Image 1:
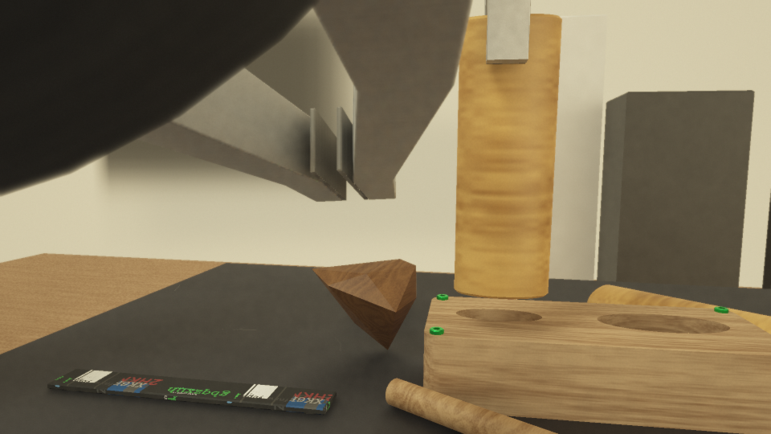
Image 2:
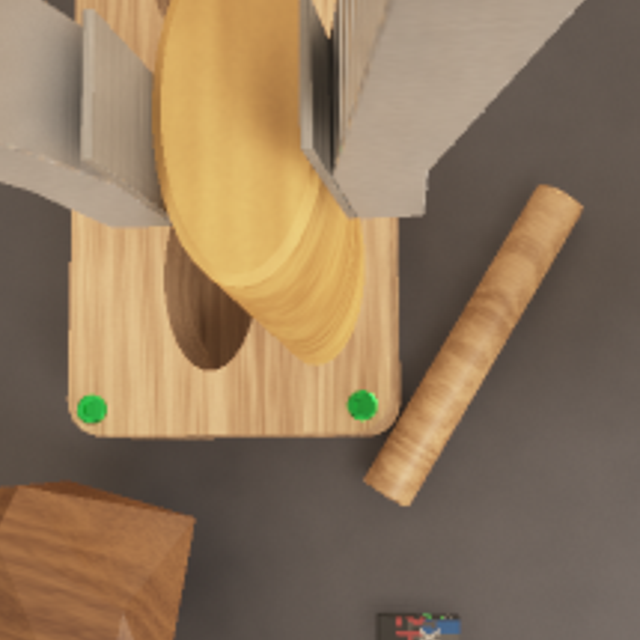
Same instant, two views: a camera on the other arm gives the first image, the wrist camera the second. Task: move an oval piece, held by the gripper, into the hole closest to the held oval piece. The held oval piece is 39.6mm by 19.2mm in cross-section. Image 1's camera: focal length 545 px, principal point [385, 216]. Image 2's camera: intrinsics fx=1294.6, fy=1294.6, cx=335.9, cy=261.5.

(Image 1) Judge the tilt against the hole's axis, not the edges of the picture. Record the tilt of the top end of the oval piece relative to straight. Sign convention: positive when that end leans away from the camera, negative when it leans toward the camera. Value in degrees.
-3°

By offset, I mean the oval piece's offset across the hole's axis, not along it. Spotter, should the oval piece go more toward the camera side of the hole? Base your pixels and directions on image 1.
No

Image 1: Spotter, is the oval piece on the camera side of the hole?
Yes
